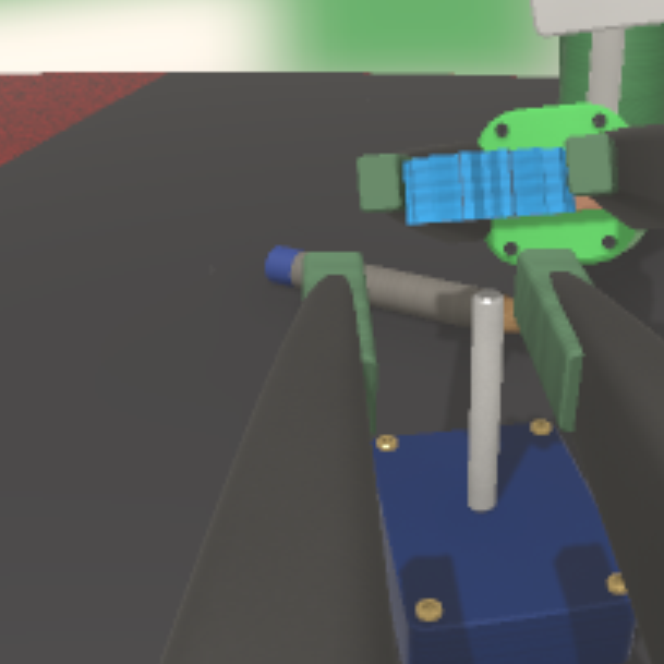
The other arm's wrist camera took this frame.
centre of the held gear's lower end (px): (491, 218)
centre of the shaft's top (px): (488, 294)
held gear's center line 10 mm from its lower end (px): (488, 175)
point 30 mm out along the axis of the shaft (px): (490, 174)
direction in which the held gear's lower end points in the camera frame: [0.07, 1.00, -0.02]
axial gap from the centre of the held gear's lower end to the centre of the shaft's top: 1.88 cm
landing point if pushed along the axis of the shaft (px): (490, 291)
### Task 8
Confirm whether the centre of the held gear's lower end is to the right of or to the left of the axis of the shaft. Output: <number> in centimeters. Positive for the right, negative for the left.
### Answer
0.04
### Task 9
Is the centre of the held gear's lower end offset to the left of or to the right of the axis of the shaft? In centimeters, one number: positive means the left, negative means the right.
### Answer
-0.04
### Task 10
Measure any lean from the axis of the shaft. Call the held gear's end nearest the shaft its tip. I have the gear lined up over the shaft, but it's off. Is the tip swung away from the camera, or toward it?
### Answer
Toward the camera.
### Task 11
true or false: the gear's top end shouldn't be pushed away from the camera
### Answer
true
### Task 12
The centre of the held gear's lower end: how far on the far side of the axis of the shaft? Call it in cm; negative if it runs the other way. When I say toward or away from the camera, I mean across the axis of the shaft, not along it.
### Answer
0.17
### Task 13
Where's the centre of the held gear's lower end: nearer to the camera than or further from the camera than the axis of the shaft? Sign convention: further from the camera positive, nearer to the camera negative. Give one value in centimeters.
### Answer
0.17
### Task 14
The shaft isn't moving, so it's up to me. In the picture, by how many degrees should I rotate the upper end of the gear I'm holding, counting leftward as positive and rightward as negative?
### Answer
-5°
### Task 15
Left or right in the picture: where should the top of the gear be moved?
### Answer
Right
